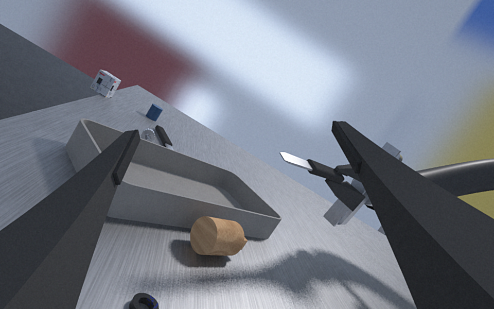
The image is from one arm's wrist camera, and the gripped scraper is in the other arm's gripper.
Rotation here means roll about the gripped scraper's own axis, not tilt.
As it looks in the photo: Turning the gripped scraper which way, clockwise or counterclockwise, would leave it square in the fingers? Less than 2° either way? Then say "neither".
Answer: Counterclockwise
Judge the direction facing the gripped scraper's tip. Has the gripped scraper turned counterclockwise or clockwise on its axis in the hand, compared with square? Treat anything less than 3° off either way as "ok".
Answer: Clockwise
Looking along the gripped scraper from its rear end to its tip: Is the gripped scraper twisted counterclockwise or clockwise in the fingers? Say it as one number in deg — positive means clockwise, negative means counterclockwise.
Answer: -14.1
